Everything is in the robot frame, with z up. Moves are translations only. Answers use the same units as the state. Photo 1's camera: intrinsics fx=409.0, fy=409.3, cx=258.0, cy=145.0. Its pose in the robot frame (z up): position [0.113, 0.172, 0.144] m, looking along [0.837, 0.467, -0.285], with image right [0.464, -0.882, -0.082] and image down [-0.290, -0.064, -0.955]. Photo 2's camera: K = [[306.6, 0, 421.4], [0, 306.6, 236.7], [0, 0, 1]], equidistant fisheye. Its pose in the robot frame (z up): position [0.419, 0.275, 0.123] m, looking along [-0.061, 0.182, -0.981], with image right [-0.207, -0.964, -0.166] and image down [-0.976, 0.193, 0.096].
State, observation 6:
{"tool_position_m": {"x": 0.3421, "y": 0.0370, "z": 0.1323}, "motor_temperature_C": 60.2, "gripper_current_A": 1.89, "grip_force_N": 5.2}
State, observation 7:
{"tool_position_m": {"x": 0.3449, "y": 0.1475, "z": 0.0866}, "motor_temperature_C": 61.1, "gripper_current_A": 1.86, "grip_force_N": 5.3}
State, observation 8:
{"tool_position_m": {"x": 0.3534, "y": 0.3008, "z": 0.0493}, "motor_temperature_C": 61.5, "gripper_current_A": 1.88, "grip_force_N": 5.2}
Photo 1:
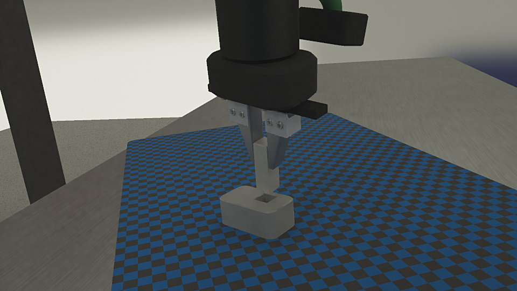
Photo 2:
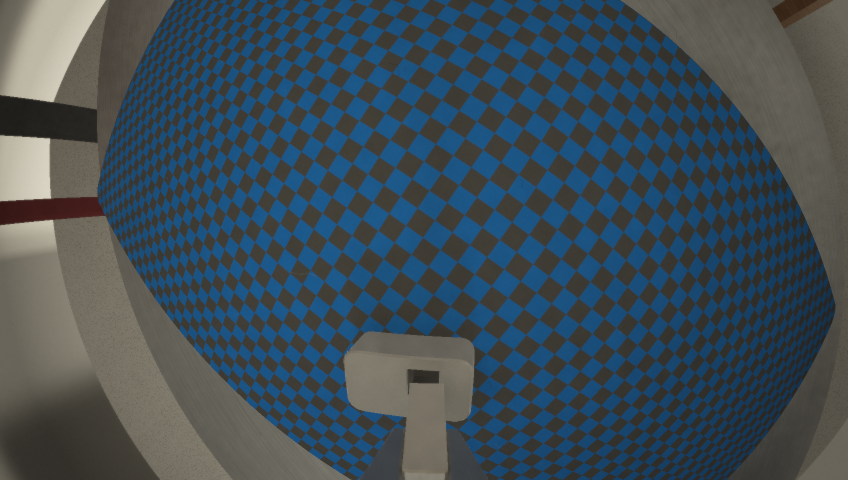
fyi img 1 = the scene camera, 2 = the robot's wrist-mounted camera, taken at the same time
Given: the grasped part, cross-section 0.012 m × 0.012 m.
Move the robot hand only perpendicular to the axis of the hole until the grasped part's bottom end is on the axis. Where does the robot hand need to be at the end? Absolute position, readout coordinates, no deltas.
{"x": 0.3534, "y": 0.3035, "z": 0.0493}
